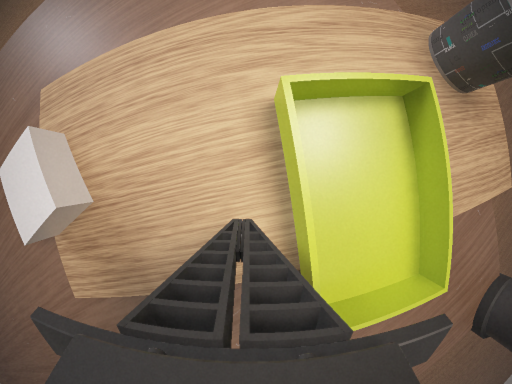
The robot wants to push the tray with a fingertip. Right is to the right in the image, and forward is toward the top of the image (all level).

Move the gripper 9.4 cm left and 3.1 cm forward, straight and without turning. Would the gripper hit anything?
No.

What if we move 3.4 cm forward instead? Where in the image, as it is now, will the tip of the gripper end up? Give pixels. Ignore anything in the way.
(242, 165)
